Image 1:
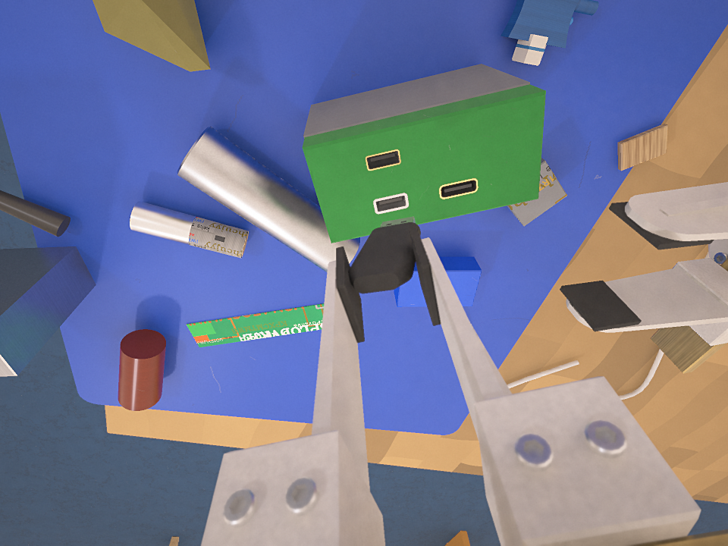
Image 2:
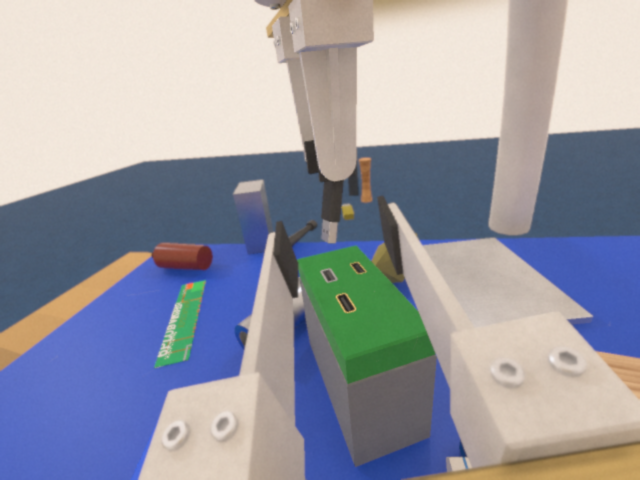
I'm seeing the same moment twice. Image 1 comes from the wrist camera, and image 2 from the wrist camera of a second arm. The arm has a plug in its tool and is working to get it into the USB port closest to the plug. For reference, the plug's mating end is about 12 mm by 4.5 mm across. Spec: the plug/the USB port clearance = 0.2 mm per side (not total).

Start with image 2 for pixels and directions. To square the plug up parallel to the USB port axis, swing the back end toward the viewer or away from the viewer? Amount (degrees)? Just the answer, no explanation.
toward, 15.4 degrees
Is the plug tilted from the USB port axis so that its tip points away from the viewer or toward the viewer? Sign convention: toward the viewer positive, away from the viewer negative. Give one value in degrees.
15.4
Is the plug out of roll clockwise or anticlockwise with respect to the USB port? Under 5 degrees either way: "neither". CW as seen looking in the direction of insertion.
neither
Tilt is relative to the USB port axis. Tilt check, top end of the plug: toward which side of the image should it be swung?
Left
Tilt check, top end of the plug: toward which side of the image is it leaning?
Right
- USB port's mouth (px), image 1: x=391, y=203
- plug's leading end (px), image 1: x=399, y=224
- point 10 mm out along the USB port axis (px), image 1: x=394, y=214
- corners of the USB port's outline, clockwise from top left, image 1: x=375, y=201, x=404, y=195, x=406, y=205, x=377, y=211
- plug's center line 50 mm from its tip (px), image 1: x=377, y=279
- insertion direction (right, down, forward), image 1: [-0.06, -0.58, 0.81]
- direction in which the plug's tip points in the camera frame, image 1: [0.19, -0.39, 0.90]
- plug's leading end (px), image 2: x=328, y=241
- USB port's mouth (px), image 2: x=328, y=275
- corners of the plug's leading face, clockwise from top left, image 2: x=321, y=239, x=328, y=239, x=335, y=243, x=328, y=243
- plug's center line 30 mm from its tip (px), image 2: x=333, y=187
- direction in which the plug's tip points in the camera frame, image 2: [-0.08, 0.98, 0.18]
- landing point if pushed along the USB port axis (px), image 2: x=331, y=275
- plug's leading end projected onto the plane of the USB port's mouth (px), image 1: x=391, y=199
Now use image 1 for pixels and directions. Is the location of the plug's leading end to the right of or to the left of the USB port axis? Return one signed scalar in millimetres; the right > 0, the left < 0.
0.7
